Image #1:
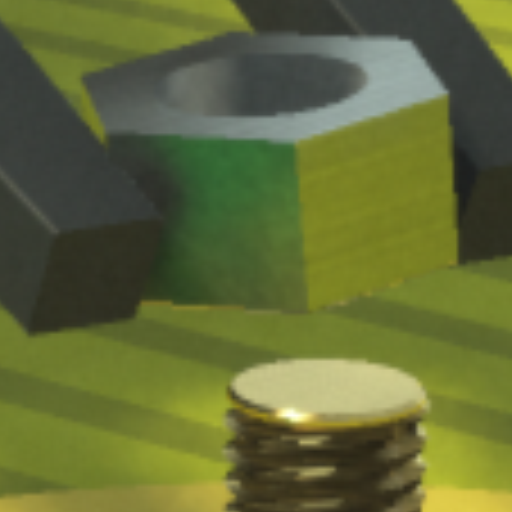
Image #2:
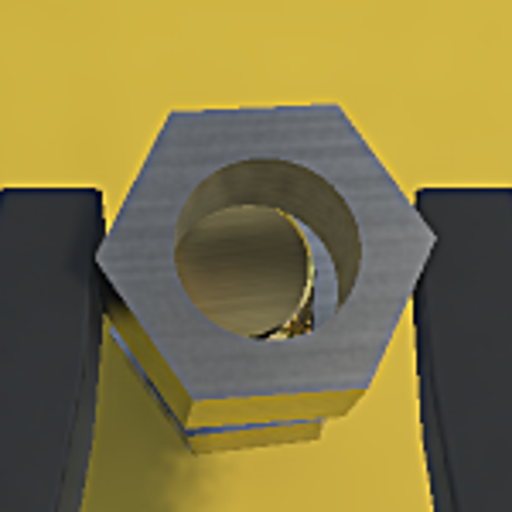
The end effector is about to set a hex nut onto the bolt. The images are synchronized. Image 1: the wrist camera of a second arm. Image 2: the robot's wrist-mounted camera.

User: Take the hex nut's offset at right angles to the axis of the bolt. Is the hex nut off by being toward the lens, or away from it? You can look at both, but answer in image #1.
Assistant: Away from the lens, 3 mm.
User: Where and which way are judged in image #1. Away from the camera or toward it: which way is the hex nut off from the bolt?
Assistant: away
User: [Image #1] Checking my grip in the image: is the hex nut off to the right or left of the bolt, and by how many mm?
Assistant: Left, 4 mm
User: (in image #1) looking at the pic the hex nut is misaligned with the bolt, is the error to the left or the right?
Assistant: to the left
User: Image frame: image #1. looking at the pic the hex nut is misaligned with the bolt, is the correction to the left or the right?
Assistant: to the right
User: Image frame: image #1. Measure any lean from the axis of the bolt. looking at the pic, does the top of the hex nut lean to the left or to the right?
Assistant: left
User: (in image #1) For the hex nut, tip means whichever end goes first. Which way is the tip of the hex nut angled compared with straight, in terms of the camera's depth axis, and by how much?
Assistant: Away from the camera, 4°
